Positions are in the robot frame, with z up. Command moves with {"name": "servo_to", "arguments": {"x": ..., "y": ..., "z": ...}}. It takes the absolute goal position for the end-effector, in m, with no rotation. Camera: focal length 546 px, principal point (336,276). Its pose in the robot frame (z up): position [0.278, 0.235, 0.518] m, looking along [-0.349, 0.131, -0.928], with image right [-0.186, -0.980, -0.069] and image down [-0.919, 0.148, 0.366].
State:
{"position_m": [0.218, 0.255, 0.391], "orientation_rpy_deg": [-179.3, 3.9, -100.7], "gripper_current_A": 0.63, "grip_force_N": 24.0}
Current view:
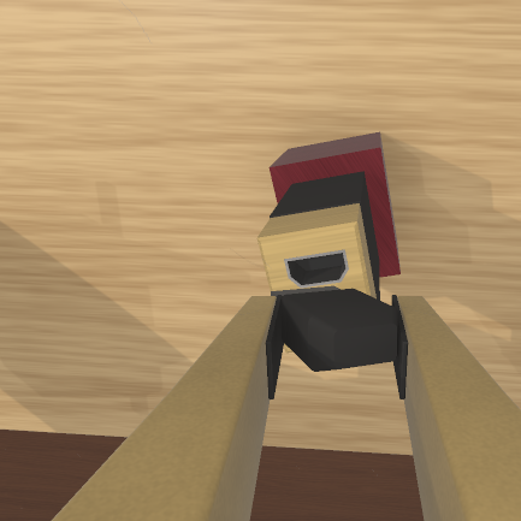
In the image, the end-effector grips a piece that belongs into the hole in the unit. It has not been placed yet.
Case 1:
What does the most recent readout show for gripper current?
0.63 A
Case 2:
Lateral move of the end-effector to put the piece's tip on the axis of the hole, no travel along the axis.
{"name": "servo_to", "arguments": {"x": 0.215, "y": 0.255, "z": 0.391}}
